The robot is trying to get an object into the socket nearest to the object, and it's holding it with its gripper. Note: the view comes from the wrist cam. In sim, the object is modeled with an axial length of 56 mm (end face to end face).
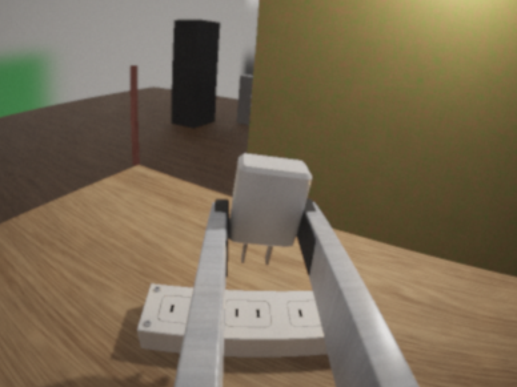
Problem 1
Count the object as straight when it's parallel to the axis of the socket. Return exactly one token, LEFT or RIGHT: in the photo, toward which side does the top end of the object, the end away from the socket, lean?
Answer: RIGHT
